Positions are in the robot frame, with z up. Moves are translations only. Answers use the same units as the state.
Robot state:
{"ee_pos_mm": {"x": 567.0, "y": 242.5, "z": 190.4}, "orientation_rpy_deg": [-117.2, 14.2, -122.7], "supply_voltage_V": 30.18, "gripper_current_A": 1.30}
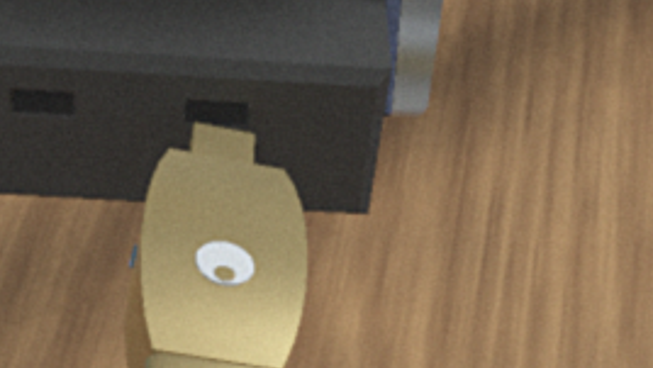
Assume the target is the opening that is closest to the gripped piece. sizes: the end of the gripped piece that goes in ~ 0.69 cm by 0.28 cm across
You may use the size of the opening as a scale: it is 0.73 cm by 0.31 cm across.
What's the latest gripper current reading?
1.30 A
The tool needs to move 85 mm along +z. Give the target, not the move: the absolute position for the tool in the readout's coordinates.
{"x": 567.0, "y": 242.5, "z": 275.4}
